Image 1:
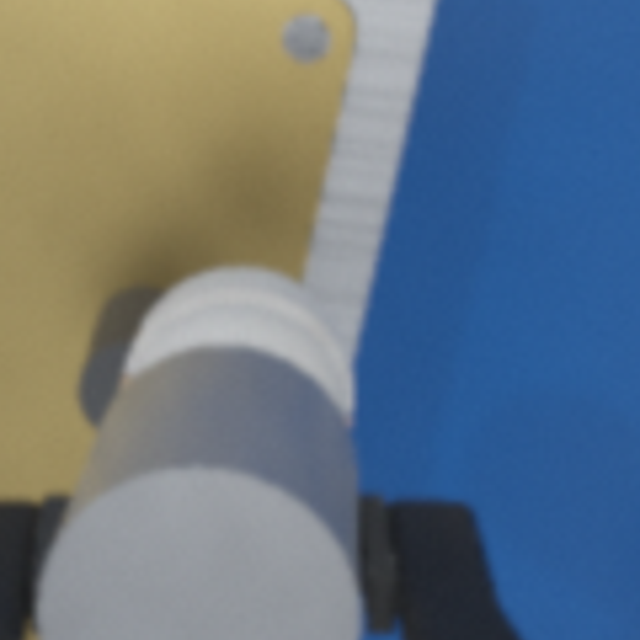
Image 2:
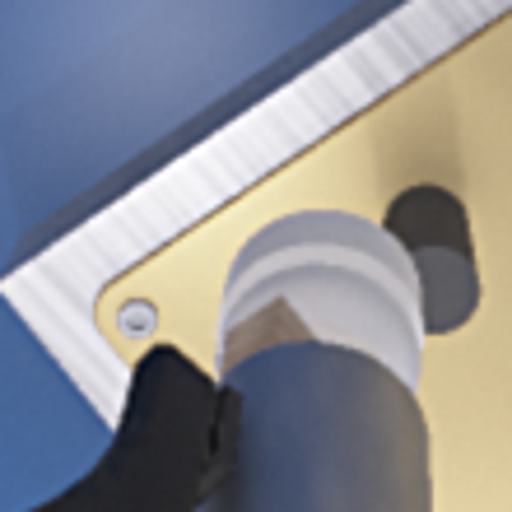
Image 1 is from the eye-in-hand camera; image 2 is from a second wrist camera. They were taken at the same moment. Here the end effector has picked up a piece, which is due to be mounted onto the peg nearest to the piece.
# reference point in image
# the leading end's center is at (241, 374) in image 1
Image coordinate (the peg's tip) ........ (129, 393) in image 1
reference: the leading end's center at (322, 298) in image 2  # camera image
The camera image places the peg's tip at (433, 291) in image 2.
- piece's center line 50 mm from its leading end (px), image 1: (211, 545)
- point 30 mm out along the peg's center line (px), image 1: (108, 499)
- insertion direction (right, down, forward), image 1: [0.03, -0.16, 0.99]
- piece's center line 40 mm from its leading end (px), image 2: (308, 499)
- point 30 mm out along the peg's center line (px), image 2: (445, 407)
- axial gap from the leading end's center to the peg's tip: 11 mm
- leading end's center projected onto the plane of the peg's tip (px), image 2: (323, 261)
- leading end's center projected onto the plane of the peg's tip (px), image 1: (242, 341)
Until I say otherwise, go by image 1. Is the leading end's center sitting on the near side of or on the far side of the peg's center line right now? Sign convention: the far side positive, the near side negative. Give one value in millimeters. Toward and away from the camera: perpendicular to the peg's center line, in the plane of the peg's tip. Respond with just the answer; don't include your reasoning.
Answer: -7
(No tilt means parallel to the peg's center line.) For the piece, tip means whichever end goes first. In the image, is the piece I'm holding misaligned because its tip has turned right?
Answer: Yes
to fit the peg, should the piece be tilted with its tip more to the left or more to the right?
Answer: left
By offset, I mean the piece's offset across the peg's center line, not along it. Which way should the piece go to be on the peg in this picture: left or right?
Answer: left
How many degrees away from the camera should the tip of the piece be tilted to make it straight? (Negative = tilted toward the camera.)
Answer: -3°
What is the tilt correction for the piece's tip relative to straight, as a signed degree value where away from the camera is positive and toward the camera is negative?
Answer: -3°
